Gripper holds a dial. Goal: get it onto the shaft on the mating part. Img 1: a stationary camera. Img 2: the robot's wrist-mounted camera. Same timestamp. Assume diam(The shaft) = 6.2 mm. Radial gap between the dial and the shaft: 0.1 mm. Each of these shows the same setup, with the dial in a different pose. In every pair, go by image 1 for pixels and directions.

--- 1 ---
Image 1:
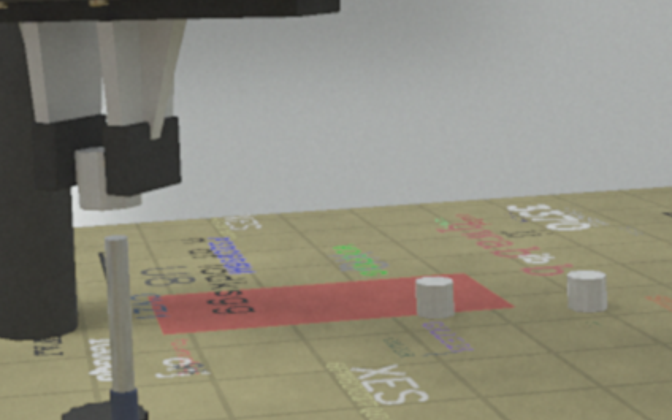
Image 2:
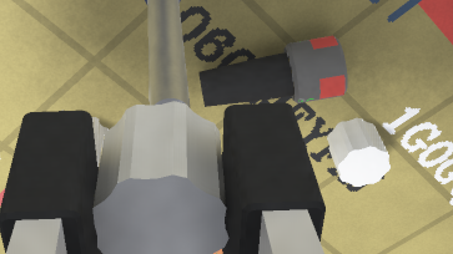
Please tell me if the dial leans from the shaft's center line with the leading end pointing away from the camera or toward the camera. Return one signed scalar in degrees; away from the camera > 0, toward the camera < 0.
-2.9
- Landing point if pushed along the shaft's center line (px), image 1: (112,237)

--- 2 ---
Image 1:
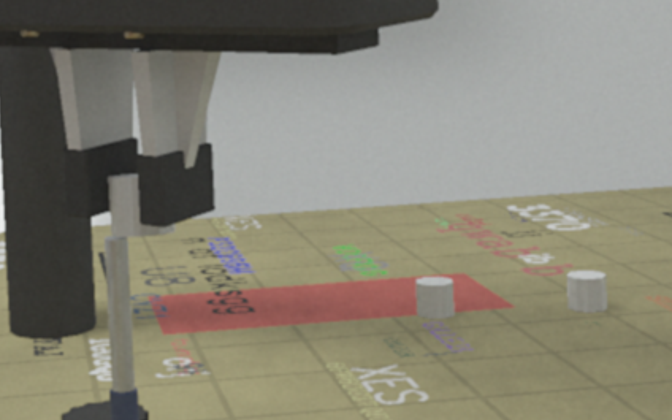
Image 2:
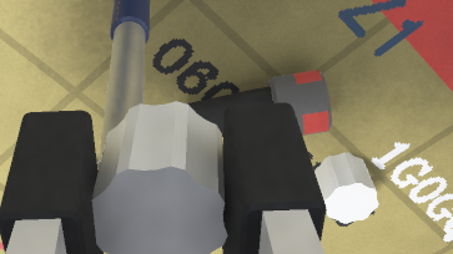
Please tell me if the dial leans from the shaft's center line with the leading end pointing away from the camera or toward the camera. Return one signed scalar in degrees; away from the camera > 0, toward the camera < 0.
-5.6
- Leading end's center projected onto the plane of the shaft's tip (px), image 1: (143,237)

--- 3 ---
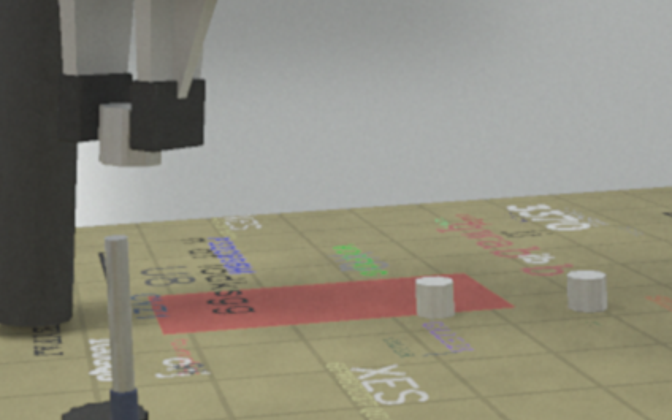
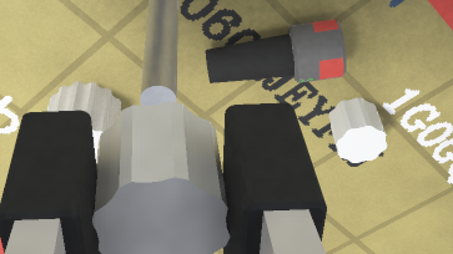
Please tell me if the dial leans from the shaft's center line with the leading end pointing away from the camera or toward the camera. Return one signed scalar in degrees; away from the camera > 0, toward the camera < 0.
-0.5
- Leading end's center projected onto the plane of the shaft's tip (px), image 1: (133,233)

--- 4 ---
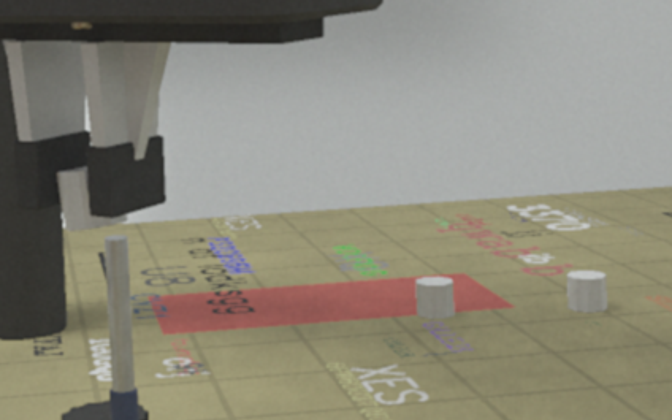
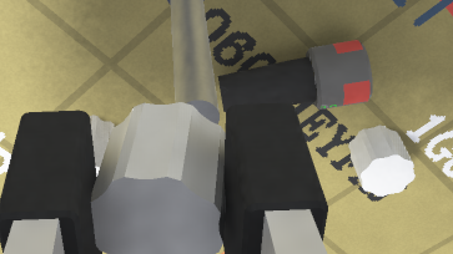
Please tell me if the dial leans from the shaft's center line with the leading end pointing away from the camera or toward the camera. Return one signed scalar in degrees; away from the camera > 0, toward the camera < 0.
-5.3
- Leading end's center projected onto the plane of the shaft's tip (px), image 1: (97,238)
